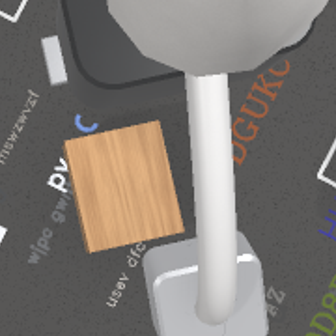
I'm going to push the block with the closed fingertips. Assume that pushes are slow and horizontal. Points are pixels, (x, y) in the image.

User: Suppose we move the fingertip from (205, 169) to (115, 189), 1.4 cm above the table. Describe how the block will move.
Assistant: It slides along with almost no turn.
